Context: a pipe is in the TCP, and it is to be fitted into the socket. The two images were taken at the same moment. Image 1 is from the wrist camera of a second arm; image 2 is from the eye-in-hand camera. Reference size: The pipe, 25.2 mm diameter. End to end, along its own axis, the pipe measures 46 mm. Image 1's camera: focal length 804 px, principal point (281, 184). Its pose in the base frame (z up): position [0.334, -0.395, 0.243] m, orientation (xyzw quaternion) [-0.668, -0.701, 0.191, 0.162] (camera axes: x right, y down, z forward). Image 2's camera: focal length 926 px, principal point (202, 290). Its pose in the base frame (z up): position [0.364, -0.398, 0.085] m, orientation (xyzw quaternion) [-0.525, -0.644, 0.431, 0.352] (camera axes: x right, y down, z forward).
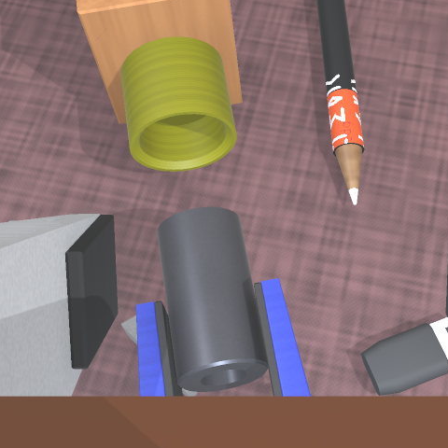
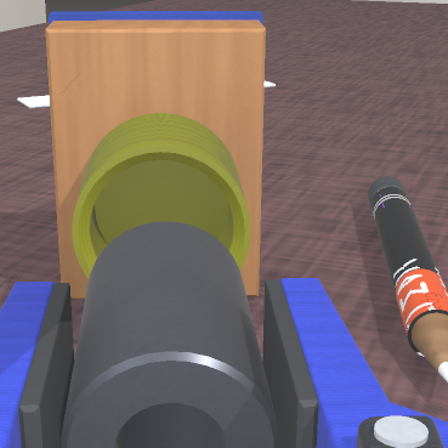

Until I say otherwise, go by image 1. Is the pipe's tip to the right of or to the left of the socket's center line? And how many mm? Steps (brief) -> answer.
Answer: Leading end at (199, 227), socket at (183, 143)
Gap along the axis ≈ 30.5 mm
Pushed straight in, it lands at (185, 143)
Its miss has a component of 1.8 px to the right
Scale that way ≈ 3.16 px/mm
Offset = 1.8 / 3.16 = 0.6 mm
Answer: 0.6 mm right
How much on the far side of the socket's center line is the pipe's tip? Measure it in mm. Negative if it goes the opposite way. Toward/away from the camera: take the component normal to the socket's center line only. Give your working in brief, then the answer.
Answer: Image 1: leading end at (199, 227), socket at (183, 143)
Image 2: leading end at (165, 296), socket at (161, 233)
Let g be the gap along the axis, d the offset away from image 1's camera, and s the offset to the right in image 1
s ≈ 0.6 mm
In image 1 it looks 25.7 mm out along the axis: 0.84 g + 0.54 d = 25.7
In image 2 it looks 10.0 mm out along the axis: 0.32 g + 0.95 d + 0.04 s = 10.0
Solving: g = 30.4 mm, d = 0.2 mm
Answer: 0.2
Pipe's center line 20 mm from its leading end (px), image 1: (209, 288)
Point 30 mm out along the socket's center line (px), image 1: (196, 226)
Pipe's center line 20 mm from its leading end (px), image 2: (167, 351)
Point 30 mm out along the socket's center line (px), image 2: (162, 293)
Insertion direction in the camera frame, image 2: [-0.04, -0.38, 0.92]
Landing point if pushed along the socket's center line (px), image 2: (164, 234)
